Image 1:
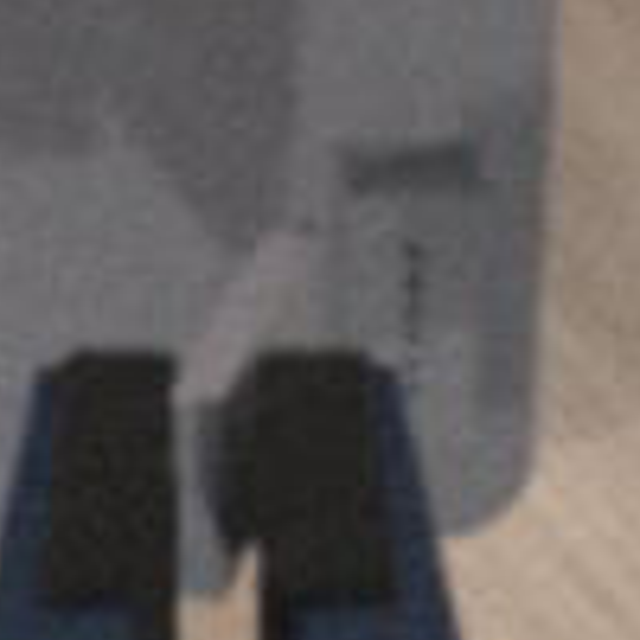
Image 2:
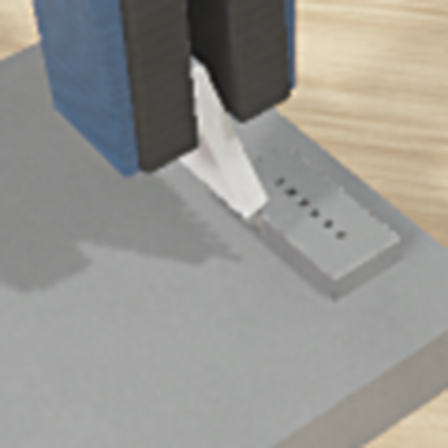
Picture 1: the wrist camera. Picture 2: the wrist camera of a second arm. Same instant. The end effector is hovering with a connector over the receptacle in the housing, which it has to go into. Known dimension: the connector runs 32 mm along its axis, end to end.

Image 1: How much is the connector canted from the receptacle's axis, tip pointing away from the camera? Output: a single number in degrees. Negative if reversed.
5

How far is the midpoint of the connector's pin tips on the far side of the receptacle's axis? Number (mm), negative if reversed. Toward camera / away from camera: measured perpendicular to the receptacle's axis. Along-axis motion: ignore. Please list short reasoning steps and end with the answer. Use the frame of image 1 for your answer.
Image 1: tip at (307, 295), receptacle at (413, 323)
Image 2: tip at (235, 207), receptacle at (309, 207)
Let g be the gap along the axis, d the offset away from image 1's camera, and s the offset to the right in image 1
s ≈ -8.1 mm
In image 1 it looks -3.4 mm out along the axis: 0.51 g + 0.86 d + 0.04 s = -3.4
In image 2 it looks 0.6 mm out along the axis: 0.72 g - 0.52 d + 0.46 s = 0.6
Solving: g = 2.4 mm, d = -5.0 mm
Answer: -5.0

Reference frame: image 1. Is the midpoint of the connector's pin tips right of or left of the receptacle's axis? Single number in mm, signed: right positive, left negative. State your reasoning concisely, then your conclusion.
Tip at (307, 295), receptacle at (413, 323)
Gap along the axis ≈ 2.4 mm
Pushed straight in, it lands at (306, 280)
Its miss has a component of 101.6 px left
Scale that way ≈ 12.55 px/mm
Offset = 101.6 / 12.55 = 8.1 mm
Answer: -8.1
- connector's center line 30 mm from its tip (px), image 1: (205, 487)
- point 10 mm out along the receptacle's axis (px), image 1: (422, 389)
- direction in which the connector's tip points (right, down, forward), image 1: [0.25, -0.46, 0.85]
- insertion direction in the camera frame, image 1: [-0.02, -0.53, 0.85]
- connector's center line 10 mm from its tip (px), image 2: (210, 158)
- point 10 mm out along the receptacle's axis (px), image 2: (305, 149)
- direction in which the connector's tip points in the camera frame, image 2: [0.28, 0.72, 0.64]
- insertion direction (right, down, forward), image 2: [0.04, 0.82, 0.57]
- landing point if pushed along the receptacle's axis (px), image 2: (236, 221)
